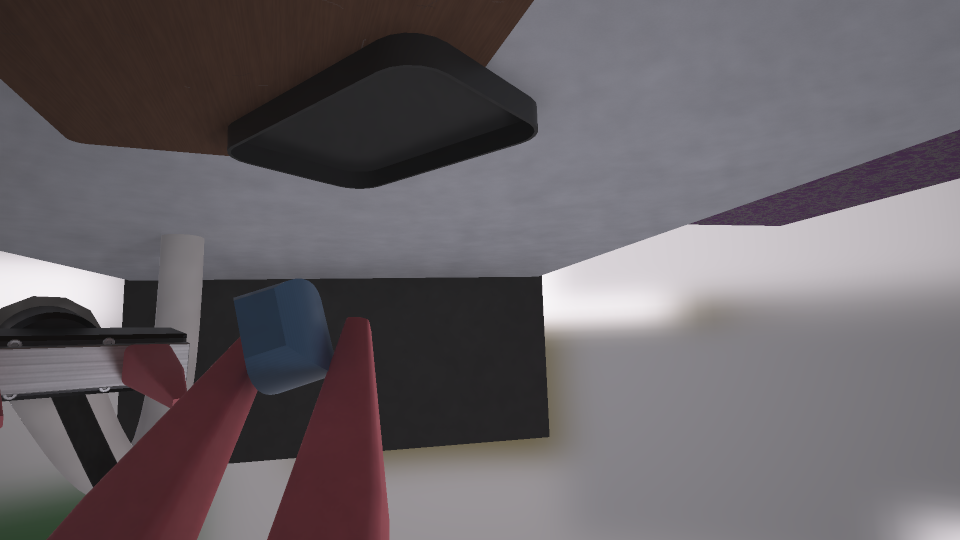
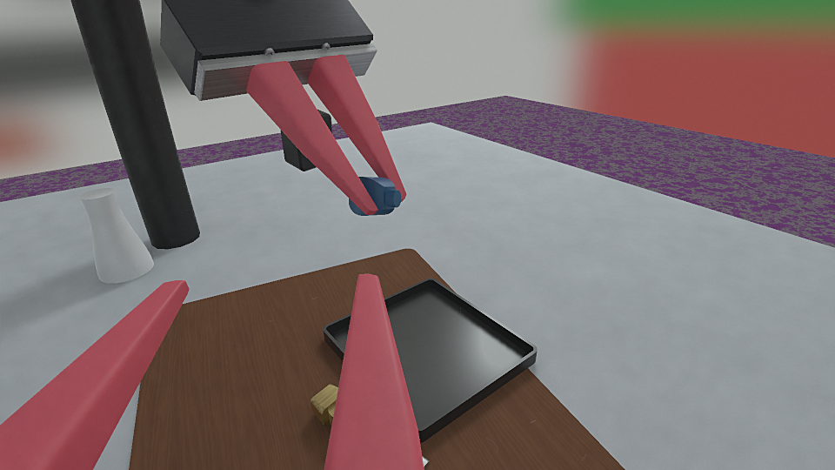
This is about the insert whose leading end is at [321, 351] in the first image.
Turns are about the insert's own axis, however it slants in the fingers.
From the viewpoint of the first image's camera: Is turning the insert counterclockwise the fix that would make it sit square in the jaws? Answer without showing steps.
No
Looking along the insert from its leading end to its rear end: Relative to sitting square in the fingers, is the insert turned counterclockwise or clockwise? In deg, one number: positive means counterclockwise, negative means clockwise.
-17
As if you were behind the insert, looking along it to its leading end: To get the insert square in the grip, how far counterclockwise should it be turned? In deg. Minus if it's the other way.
-17
